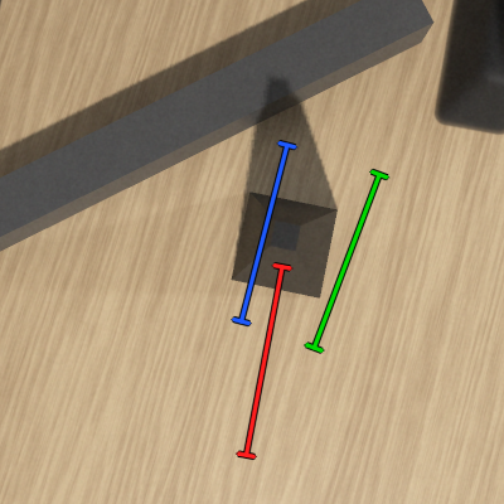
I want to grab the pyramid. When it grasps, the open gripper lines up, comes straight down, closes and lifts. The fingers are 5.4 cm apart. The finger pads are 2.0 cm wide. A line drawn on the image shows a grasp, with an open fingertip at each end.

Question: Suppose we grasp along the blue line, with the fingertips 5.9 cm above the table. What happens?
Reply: It's held firmly, and lifts cleanly.
